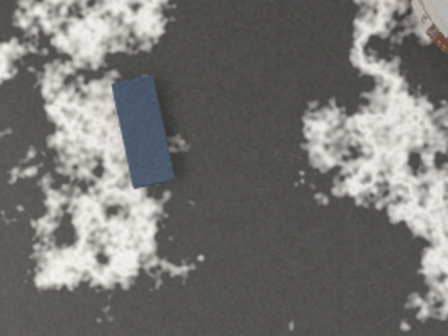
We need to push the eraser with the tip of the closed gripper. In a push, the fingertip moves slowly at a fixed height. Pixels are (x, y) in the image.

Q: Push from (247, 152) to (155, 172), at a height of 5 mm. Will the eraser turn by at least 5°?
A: Yes
